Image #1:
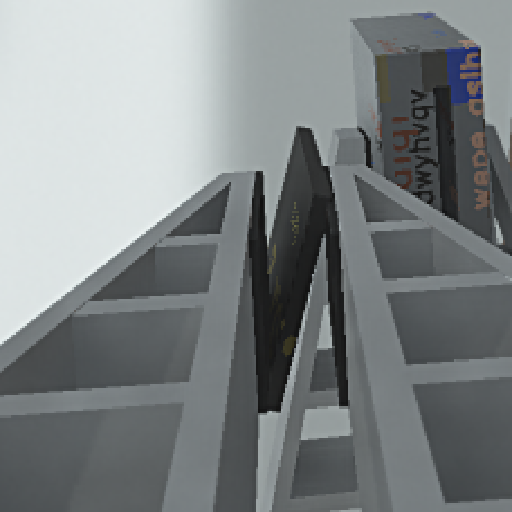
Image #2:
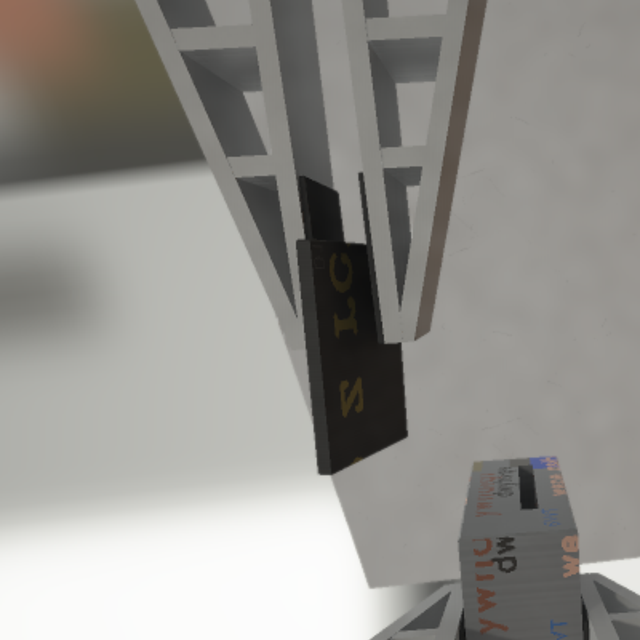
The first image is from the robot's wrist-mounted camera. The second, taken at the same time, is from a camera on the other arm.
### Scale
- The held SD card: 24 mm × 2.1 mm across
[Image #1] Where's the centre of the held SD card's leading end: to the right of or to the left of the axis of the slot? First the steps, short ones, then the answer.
Leading end at [284, 210], slot at [447, 168]
Gap along the axis ≈ 7.3 mm
Pushed straight in, it lands at [283, 194]
Its miss has a component of 163.8 px to the left
Scale that way ≈ 6.8 px/mm
Offset = 163.8 / 6.8 = 24.1 mm
So: Left

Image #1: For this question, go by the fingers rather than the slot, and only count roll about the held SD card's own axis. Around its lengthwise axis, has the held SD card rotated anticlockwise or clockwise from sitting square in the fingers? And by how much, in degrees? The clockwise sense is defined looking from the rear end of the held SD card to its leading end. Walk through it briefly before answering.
Across its leading end, its midline runs from [276, 208] to [291, 211]
Square in the fingers, that would run from [276, 210] to [291, 209]
So it's rolled about 17° clockwise
So: Clockwise, 17°

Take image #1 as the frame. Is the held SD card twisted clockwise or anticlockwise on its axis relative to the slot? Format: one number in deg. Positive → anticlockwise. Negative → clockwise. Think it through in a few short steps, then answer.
Across its leading end, its midline runs from [276, 208] to [291, 211]
Matched to the slot, that would run from [276, 211] to [291, 209]
So it's rolled about 18° clockwise
So: -18

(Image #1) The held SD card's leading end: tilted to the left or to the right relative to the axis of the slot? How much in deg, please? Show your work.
Leading end at [284, 210]
30 mm back along its center line: [295, 296]
If it were straight, that would be at [288, 298]
The difference has a component of 7.0 px to the right
At about 9.27 px/mm, that's 7.0 / 9.27 = 0.8 mm
Its rear end leans asin(0.8 / 30) = 2° that way, so its leading end points to the left
So: Left, 2°
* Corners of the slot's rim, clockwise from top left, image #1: [433, 87], [450, 85], [461, 247], [444, 249]
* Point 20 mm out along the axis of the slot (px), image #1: [476, 211]
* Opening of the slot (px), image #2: [527, 485]
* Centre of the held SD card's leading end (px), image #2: [367, 454]
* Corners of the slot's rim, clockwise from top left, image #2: [518, 465], [532, 464], [538, 508], [520, 510]
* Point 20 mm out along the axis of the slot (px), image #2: [519, 362]
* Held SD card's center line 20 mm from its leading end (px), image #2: [357, 325]
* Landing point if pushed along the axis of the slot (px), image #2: [372, 499]

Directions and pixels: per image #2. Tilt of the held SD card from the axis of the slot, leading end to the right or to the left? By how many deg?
Left, 1°
